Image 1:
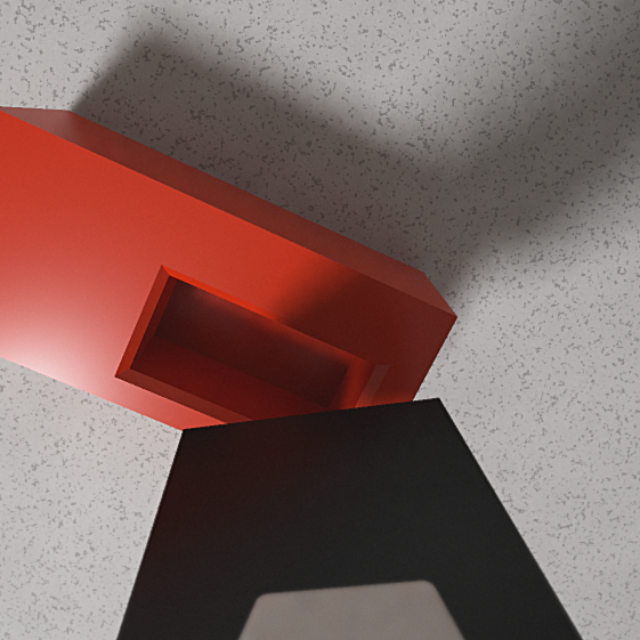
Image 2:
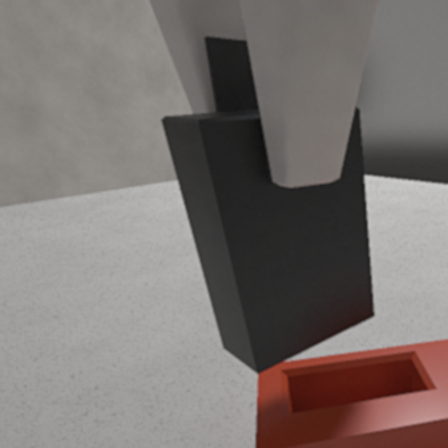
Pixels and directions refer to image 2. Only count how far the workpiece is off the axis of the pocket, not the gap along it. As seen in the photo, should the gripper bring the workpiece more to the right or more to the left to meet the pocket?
It should bring it more to the right.

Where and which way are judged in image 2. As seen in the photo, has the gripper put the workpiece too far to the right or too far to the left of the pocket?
It has put it too far to the left.

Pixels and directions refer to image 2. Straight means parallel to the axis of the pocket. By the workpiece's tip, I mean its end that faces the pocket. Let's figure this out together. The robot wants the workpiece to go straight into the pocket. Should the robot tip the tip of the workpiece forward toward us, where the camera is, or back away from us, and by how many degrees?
Forward toward us, 2 degrees.

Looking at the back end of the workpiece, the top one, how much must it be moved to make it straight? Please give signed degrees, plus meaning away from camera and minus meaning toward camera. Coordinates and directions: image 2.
+2°

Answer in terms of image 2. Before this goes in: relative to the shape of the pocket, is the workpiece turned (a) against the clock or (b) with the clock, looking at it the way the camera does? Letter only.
a

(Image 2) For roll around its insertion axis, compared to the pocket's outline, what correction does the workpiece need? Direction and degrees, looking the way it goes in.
Clockwise 31°

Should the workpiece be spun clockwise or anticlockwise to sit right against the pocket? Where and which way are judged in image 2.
clockwise

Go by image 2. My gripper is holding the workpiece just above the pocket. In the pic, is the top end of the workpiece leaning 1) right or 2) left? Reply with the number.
2

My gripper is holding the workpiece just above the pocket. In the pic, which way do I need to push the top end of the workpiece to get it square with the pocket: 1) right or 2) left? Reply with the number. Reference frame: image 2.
1

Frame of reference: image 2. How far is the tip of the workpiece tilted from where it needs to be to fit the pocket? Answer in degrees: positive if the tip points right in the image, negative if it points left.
+2°
